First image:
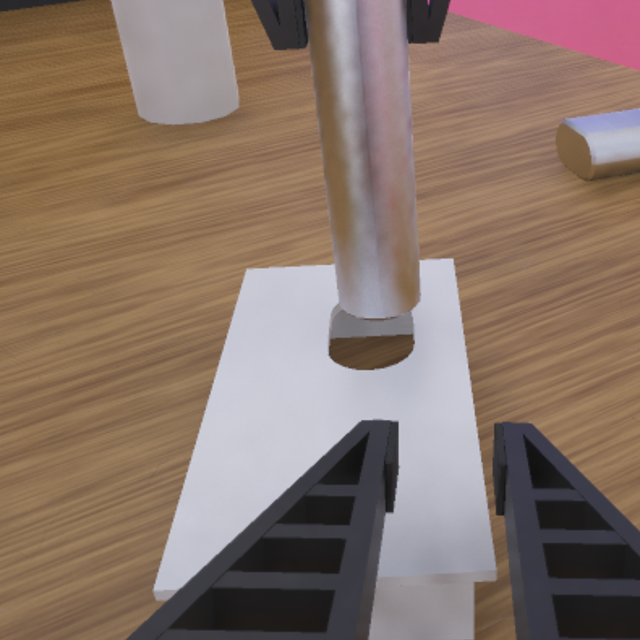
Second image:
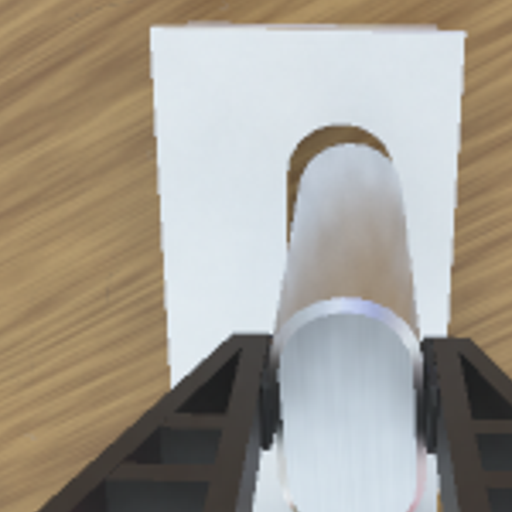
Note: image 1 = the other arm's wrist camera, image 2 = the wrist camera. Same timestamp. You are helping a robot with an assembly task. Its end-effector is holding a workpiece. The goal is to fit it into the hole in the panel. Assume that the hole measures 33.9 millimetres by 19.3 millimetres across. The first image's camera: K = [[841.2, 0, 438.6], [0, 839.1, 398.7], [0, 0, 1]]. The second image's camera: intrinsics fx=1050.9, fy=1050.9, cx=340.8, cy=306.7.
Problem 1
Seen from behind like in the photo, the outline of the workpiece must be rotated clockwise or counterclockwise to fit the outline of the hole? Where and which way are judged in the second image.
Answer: clockwise
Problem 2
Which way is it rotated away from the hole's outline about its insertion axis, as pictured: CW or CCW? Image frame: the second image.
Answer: CCW
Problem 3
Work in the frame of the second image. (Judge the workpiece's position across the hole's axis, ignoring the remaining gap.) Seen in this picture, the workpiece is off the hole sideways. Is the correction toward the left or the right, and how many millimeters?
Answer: Toward the left, 2.3 mm
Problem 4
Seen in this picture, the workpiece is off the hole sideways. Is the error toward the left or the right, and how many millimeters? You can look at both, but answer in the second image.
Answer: Toward the right, 2.3 mm
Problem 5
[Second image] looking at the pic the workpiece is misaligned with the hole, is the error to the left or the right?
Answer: to the right
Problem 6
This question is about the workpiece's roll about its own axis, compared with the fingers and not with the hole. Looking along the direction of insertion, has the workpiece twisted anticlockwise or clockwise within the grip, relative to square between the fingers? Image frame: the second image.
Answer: anticlockwise
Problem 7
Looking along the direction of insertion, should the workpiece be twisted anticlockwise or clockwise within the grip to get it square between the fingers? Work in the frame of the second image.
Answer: clockwise
